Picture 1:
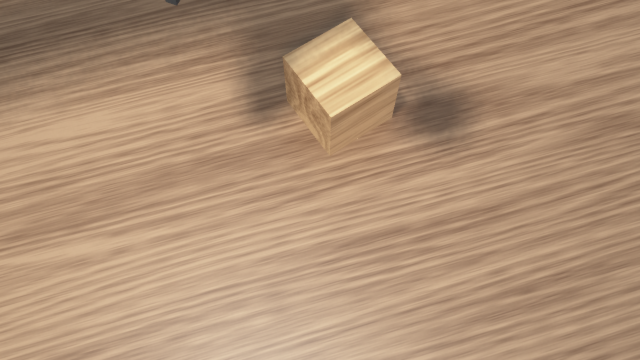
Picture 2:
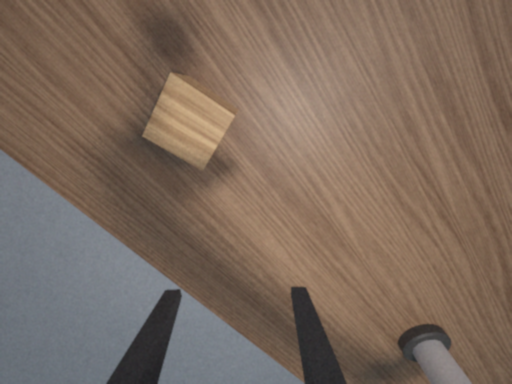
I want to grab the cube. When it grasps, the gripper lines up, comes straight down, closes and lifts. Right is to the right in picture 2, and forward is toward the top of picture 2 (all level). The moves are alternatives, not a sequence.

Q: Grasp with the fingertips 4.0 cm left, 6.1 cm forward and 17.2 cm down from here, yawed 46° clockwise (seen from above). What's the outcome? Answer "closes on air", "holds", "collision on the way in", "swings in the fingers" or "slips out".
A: collision on the way in

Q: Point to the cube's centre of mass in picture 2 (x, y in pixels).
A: (195, 121)

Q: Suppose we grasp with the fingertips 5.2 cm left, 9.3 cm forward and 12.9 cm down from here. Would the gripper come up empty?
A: Yes.

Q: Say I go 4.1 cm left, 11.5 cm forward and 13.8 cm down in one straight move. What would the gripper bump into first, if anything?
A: Nothing

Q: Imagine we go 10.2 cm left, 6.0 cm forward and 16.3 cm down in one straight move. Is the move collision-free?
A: No.
